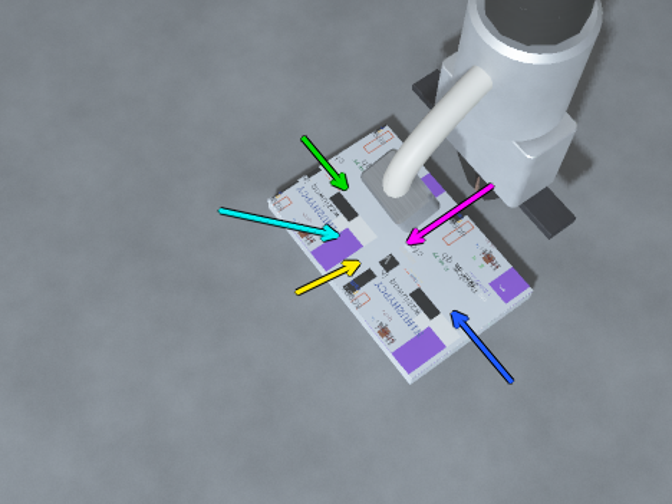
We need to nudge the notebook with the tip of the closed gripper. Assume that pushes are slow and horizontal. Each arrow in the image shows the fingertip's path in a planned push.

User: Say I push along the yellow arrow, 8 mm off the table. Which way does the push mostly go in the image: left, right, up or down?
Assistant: right

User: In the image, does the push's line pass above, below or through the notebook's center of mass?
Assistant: Through it

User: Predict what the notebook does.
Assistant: It slides along with almost no turn.
